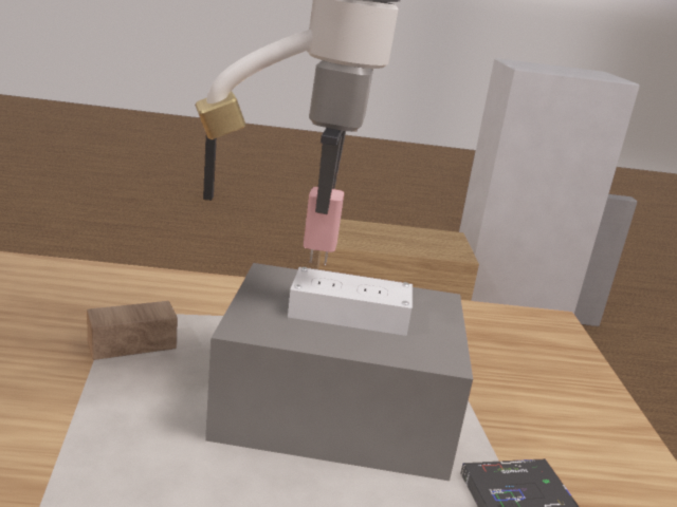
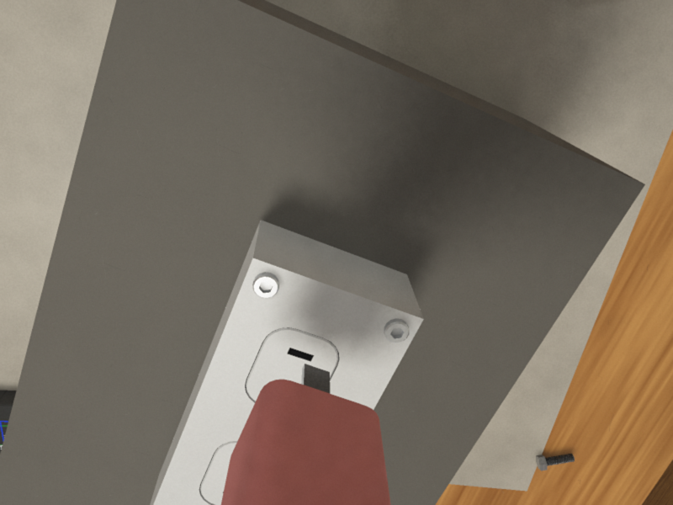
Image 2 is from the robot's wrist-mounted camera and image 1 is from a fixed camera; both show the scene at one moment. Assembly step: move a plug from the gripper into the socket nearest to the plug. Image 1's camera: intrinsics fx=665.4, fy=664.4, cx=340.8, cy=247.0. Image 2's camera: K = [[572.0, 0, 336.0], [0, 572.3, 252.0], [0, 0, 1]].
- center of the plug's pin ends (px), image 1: (318, 262)
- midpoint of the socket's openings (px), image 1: (326, 284)
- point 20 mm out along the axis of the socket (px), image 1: (329, 263)
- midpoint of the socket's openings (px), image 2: (291, 372)
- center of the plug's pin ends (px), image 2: (305, 389)
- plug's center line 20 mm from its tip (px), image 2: (303, 451)
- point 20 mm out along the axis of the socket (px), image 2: (290, 422)
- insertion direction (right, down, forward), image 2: [-0.05, -0.40, 0.91]
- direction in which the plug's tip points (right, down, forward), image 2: [-0.02, -0.41, 0.91]
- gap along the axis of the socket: 1.92 cm
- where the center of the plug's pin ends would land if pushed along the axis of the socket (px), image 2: (305, 345)
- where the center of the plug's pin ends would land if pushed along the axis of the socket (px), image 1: (315, 282)
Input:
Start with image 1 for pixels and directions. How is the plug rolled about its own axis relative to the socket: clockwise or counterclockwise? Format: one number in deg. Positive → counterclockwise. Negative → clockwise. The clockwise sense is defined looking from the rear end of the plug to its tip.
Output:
0
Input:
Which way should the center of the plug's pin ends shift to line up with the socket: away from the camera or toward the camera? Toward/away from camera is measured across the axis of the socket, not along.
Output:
toward
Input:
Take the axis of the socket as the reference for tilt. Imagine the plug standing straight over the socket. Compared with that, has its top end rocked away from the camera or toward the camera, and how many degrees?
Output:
Toward the camera, 2 degrees.
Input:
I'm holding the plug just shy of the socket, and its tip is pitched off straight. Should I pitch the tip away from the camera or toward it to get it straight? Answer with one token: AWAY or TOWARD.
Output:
TOWARD
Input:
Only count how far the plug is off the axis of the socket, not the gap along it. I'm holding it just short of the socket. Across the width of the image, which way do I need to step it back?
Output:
To the right.
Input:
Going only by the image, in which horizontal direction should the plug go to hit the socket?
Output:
Rightward
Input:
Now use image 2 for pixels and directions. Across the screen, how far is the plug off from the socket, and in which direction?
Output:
3.6 mm to the right
